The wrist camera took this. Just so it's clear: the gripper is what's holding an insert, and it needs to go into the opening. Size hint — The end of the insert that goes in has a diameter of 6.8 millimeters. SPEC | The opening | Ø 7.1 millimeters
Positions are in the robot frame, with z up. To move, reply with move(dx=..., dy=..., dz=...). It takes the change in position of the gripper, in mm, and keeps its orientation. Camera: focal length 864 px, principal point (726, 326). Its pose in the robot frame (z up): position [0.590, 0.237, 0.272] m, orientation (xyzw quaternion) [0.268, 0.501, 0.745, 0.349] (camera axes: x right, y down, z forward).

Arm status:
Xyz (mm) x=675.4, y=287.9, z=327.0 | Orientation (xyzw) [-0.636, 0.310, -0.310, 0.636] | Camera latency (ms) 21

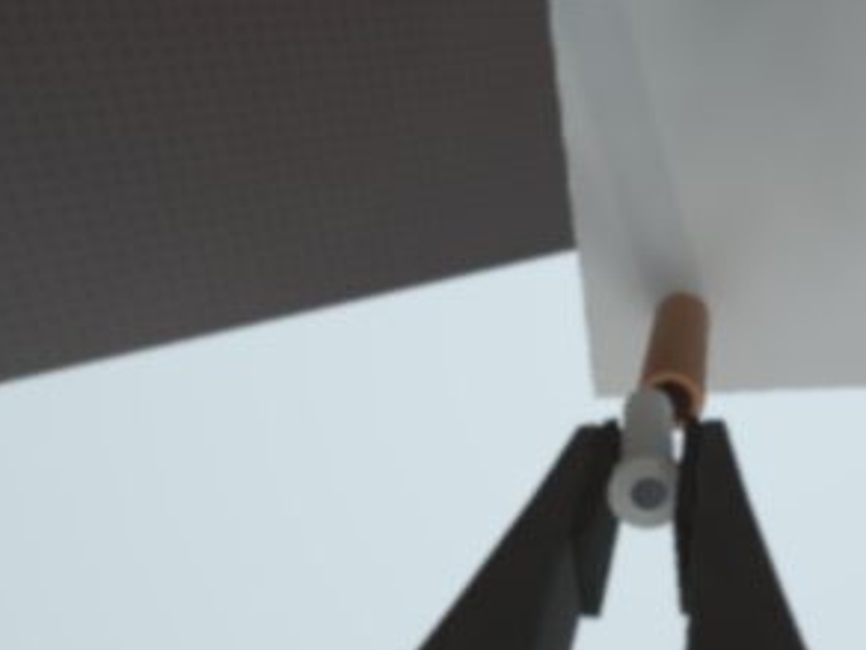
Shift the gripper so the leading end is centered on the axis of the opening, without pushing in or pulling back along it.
move(dx=-1.7, dy=2.2, dz=1.3)
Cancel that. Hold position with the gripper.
move(dx=0.0, dy=0.0, dz=0.0)
